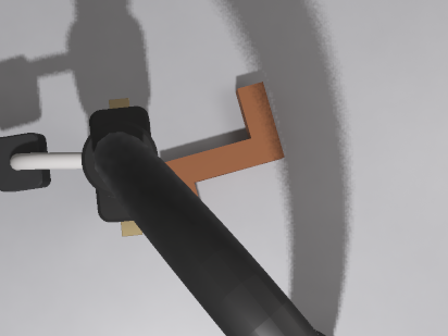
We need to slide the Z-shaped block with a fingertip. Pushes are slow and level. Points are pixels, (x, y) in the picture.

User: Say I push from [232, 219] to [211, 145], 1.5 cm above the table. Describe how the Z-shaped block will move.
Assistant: It slides, and turns clockwise by about 10° (seen from above).
